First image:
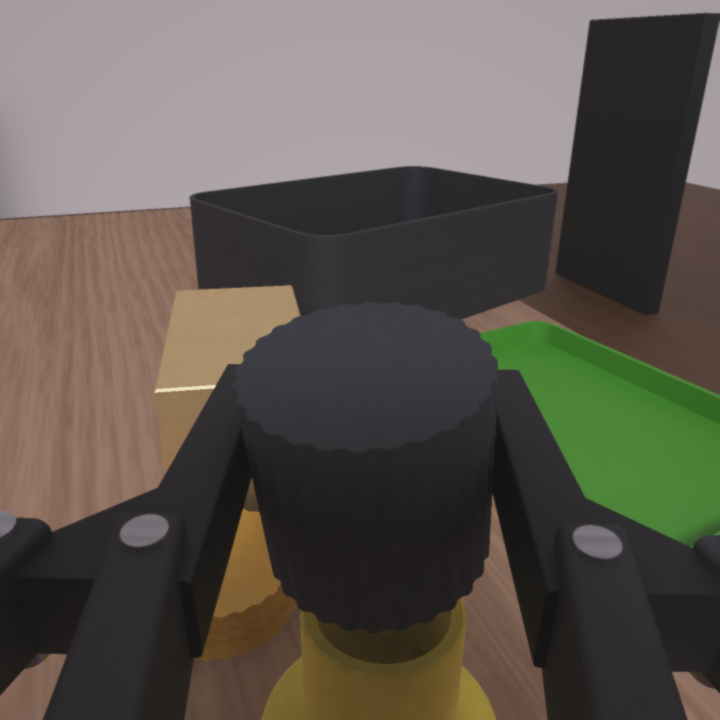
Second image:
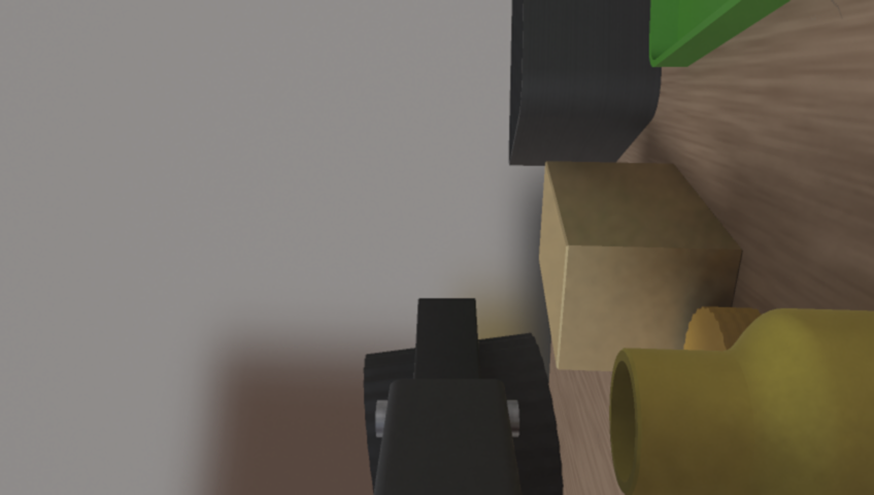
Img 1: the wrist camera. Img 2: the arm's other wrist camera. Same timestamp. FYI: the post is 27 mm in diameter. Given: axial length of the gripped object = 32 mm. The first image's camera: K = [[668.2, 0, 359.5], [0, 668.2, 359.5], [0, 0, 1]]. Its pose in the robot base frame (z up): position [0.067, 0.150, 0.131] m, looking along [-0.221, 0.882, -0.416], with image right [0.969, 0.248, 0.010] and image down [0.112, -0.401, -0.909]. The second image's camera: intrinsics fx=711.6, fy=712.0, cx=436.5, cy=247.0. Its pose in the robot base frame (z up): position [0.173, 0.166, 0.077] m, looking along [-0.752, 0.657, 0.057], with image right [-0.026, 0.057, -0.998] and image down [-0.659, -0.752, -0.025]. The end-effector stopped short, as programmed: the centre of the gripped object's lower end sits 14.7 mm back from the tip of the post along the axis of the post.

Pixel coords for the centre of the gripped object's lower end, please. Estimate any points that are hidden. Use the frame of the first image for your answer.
(378,535)

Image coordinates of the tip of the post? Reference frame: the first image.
(383,607)

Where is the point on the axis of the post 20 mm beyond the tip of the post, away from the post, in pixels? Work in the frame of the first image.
(386,507)

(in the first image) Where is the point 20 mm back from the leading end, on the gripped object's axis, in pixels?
(370,435)

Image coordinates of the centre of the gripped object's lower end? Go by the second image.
(542,421)

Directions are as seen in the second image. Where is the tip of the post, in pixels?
(622,420)

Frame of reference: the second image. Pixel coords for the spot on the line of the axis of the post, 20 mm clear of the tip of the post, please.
(514,416)

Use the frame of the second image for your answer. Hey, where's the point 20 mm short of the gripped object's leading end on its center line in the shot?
(437,435)

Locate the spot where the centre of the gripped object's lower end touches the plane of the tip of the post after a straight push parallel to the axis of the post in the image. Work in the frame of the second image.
(621,424)

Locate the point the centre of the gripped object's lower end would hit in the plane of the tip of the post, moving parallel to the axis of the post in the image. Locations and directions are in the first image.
(376,607)

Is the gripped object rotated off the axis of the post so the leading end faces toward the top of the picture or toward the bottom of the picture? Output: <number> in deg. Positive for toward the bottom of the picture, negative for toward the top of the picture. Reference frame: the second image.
-9

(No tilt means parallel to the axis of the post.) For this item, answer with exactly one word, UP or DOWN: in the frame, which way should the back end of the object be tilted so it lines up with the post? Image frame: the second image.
UP

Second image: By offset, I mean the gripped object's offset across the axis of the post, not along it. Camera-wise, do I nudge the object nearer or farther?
nearer

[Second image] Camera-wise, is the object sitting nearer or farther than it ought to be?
farther

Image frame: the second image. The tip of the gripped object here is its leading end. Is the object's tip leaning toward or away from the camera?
It's leaning away from the camera.

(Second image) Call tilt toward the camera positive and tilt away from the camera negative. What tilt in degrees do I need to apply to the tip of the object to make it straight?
+2°

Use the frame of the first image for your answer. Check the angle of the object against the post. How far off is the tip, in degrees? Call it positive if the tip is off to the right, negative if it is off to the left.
+4°
